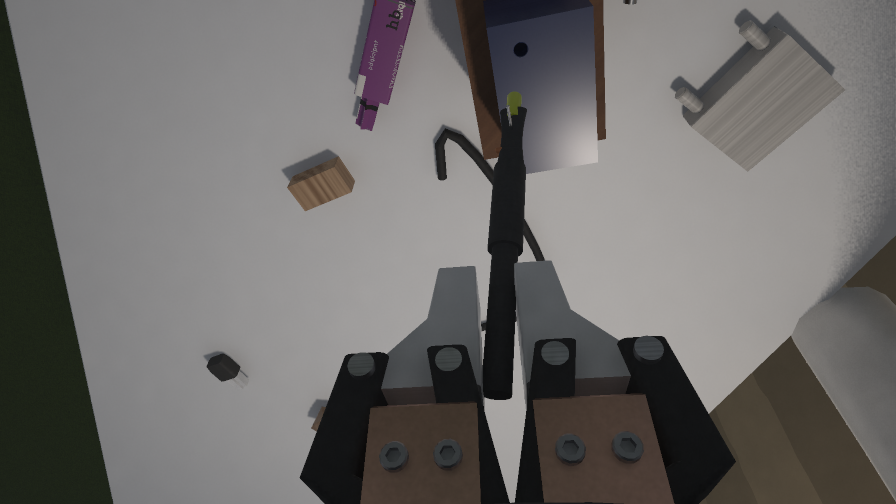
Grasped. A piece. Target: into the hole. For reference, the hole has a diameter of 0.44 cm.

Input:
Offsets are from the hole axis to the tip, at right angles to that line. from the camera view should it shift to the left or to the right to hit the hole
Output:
to the right
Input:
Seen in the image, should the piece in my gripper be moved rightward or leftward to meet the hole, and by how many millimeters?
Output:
Rightward, 4.8 mm
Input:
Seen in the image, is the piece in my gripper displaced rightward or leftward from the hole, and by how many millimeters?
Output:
Leftward, 4.8 mm
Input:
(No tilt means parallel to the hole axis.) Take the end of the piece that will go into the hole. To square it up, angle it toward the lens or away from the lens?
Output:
Away from the lens
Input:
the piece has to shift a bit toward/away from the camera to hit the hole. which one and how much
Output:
toward, 0.7 mm
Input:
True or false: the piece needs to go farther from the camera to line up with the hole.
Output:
False
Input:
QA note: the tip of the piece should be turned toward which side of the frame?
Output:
Left
